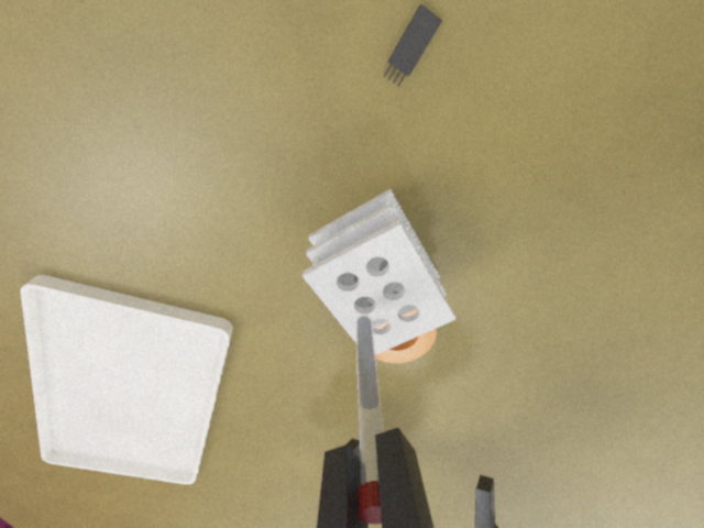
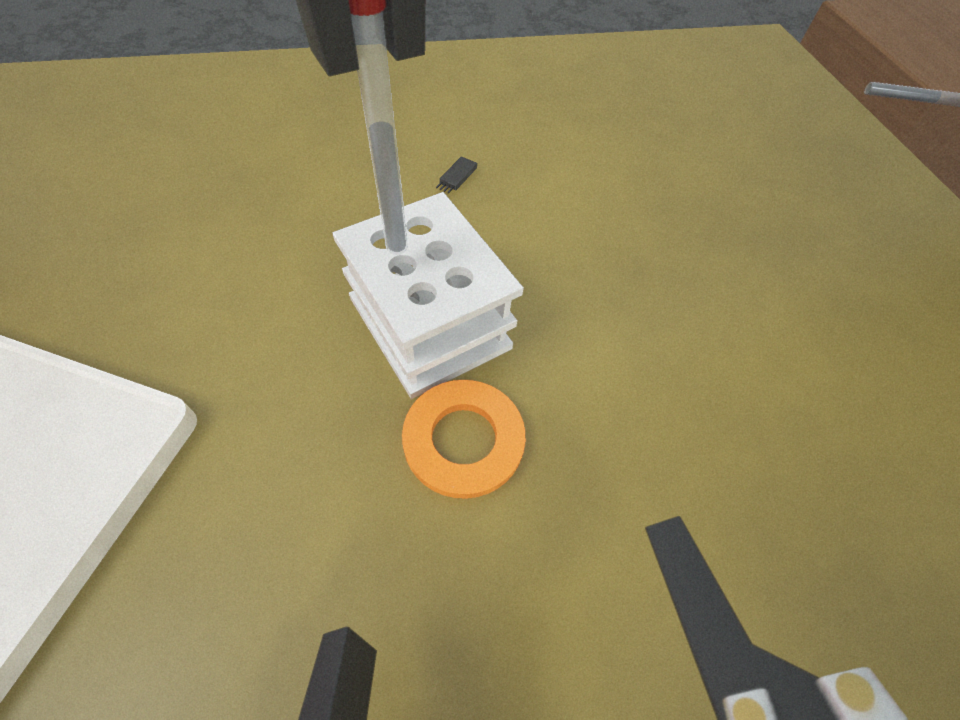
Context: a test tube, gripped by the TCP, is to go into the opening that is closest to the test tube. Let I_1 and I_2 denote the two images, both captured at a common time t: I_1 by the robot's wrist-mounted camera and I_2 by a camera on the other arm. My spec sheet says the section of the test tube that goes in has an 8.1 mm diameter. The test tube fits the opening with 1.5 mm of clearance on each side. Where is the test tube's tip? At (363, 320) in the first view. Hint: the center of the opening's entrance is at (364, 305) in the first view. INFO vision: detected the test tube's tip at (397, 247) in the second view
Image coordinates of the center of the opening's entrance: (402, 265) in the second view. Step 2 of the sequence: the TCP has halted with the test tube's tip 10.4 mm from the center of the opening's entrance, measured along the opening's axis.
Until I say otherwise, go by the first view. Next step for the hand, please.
It's lined up and straight, so guide it straight in.
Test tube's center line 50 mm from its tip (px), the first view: (369, 409)
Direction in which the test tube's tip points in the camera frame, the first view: [-0.02, -0.53, 0.84]
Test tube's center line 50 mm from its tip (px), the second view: (379, 120)
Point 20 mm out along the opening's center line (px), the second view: (397, 226)
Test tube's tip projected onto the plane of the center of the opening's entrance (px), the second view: (399, 266)
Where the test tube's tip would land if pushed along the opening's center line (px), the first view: (362, 306)
